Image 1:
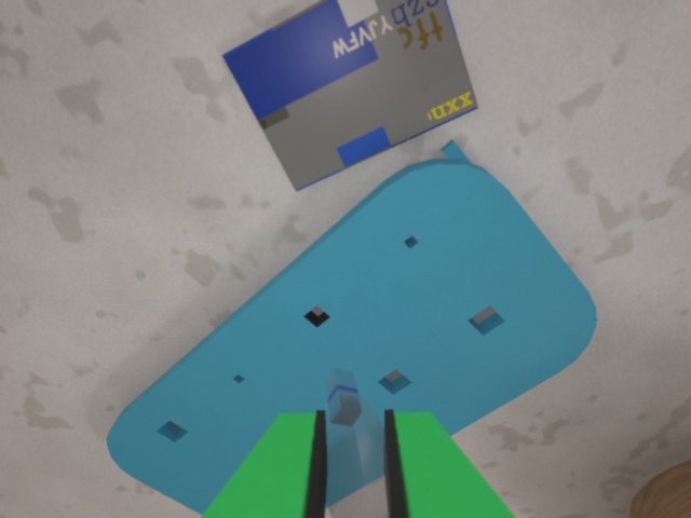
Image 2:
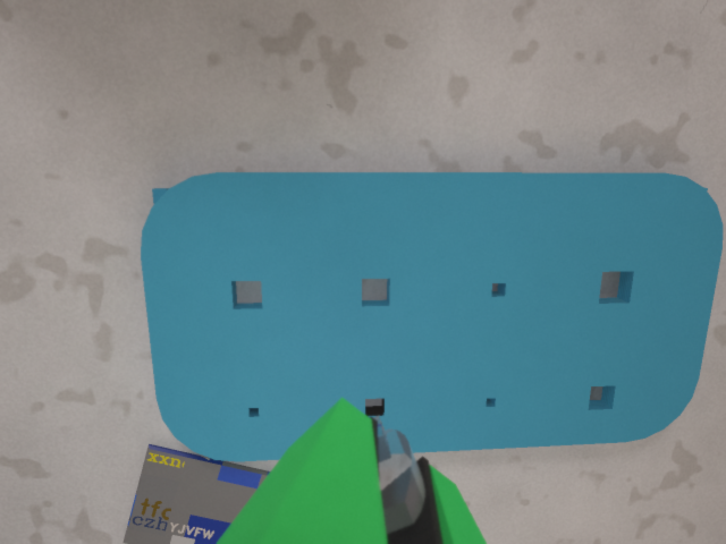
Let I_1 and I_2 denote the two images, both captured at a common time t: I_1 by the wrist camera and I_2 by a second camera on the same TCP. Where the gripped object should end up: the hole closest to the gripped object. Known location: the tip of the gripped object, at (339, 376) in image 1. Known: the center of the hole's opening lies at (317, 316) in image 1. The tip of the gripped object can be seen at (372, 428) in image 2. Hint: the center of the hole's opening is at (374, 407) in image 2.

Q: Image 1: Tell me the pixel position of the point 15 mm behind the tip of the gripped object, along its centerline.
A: (351, 443)
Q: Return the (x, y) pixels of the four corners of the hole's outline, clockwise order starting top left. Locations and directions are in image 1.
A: (303, 316), (317, 305), (330, 317), (317, 327)
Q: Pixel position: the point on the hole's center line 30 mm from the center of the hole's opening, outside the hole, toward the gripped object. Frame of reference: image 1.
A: (307, 419)
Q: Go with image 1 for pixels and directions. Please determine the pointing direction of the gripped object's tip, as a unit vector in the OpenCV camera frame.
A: [-0.15, -0.54, 0.83]
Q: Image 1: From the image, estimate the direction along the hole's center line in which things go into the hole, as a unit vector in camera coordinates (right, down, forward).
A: [0.00, -0.47, 0.88]
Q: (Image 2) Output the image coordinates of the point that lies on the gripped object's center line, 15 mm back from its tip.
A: (377, 465)
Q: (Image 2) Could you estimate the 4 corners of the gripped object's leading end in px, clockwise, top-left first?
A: (358, 422), (379, 414), (386, 434), (366, 442)
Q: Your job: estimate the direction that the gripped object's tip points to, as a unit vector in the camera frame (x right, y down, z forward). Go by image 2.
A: [-0.03, -0.05, 1.00]
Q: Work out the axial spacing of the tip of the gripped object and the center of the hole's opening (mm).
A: 17.4 mm
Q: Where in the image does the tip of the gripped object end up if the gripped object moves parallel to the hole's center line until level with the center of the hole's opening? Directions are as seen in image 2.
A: (365, 387)
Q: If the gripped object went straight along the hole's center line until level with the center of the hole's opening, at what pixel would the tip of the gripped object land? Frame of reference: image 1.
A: (339, 324)
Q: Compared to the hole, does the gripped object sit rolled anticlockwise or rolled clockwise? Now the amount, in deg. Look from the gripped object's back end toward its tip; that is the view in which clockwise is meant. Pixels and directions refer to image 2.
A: Anticlockwise, 20°
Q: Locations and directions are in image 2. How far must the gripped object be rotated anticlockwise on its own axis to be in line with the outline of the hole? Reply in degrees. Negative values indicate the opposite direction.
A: -20
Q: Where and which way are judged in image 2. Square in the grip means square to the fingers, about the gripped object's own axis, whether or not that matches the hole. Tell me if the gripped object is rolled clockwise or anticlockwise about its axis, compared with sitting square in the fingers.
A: Clockwise
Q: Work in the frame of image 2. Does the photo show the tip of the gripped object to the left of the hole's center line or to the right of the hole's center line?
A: Left
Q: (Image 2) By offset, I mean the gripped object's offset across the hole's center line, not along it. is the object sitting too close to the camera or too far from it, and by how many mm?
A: too close to the camera, 5.6 mm
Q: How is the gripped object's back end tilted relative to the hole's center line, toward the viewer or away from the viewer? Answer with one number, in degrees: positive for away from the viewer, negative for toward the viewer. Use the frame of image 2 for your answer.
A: -10
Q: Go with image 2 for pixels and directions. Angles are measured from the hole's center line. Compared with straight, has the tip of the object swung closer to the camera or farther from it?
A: farther
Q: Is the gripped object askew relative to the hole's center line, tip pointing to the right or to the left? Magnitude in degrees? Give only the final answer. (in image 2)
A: Right, 1°
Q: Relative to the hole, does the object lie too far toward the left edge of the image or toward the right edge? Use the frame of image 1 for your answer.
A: It lies too far toward the right edge.
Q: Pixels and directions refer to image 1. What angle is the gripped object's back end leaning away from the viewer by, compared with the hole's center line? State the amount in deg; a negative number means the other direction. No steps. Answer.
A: 5
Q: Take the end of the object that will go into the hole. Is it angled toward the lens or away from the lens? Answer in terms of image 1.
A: Toward the lens
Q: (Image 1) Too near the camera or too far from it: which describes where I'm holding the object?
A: Too far from it.
